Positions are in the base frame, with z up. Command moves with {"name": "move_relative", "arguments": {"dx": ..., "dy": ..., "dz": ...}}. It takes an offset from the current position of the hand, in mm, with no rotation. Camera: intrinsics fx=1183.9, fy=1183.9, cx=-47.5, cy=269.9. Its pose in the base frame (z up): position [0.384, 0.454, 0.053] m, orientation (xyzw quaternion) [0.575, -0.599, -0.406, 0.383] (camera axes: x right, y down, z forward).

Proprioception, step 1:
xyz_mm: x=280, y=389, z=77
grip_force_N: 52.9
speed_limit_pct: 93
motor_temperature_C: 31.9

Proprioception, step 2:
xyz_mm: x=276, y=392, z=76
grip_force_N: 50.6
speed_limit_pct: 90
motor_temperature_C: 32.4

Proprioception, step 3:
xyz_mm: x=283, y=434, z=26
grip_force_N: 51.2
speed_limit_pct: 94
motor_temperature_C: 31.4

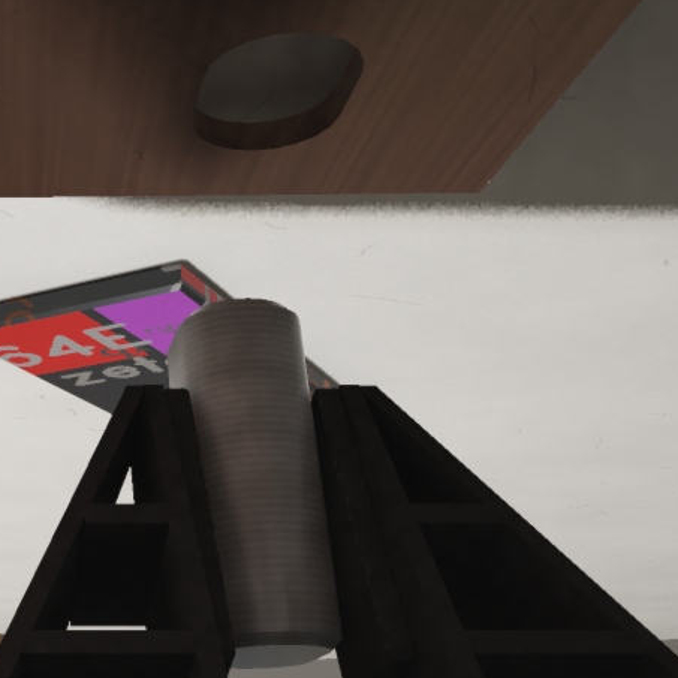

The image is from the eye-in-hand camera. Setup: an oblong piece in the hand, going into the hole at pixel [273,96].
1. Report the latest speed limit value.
94%
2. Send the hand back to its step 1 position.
{"name": "move_relative", "arguments": {"dx": -3, "dy": -45, "dz": 51}}
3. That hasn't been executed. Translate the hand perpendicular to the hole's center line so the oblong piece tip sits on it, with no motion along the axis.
{"name": "move_relative", "arguments": {"dx": 23, "dy": 0, "dz": 0}}
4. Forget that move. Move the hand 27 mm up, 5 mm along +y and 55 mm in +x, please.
{"name": "move_relative", "arguments": {"dx": 55, "dy": 5, "dz": 27}}
